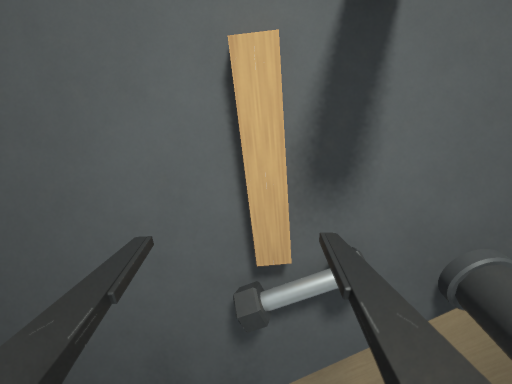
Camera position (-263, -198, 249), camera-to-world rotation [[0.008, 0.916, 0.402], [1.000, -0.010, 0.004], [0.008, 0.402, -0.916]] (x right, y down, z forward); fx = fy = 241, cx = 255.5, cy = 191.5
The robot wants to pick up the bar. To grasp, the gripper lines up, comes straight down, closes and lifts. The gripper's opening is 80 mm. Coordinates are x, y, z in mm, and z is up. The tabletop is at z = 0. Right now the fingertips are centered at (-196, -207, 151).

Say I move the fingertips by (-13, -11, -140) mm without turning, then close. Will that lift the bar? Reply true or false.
false

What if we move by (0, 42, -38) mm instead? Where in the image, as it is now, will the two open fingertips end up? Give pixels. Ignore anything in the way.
(243, 203) and (370, 201)

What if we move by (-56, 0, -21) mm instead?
(149, 115) and (319, 111)

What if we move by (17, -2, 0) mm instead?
(156, 267) and (312, 264)

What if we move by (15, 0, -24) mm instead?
(173, 236) and (306, 234)
